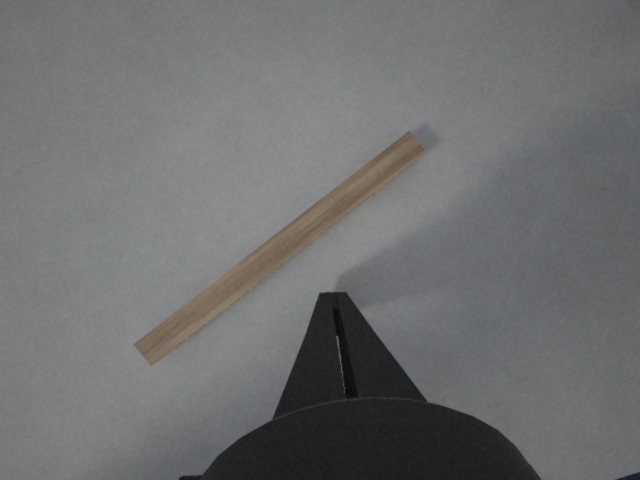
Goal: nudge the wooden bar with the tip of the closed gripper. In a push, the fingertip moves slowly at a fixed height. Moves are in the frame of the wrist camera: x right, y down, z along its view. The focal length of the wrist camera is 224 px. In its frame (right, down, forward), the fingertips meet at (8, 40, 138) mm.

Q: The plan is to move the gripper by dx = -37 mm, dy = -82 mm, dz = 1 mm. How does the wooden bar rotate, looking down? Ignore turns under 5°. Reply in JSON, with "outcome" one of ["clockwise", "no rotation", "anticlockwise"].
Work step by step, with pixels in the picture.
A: The push goes from (332, 304) to (273, 170).
In the picture, it goes mostly up.
The center of mass is at (284, 245).
The push's line passes right of the center of mass.
Pushing up, right of the center of mass, turns it counterclockwise.
Answer: {"outcome": "anticlockwise"}
